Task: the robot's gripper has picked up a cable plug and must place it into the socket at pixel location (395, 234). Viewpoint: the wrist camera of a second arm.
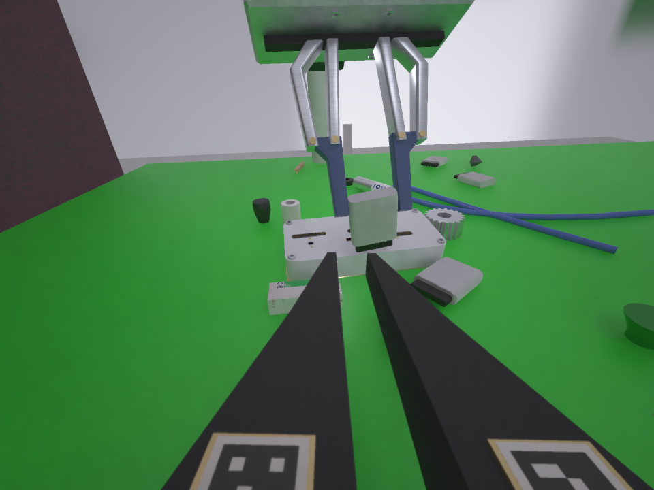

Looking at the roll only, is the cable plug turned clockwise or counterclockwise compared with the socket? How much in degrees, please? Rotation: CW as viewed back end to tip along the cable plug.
0°
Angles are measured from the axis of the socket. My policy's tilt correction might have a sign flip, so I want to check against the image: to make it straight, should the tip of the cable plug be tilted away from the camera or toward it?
The tip should be tilted toward the camera.
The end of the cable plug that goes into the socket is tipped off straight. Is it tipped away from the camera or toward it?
away
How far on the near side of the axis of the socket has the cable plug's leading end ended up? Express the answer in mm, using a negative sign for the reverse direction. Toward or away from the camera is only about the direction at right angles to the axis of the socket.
29.3
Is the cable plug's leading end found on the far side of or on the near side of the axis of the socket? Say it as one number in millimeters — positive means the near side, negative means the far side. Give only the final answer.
29.3
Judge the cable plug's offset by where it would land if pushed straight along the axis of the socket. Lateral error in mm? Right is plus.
-15.9 mm
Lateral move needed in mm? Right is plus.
15.9 mm
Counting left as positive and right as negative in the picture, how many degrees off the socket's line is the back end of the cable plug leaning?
4°
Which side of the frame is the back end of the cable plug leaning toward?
Left
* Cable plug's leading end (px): [374, 247]
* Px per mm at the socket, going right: 1.2
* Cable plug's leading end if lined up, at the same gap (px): [395, 229]
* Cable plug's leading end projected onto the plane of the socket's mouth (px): [373, 252]
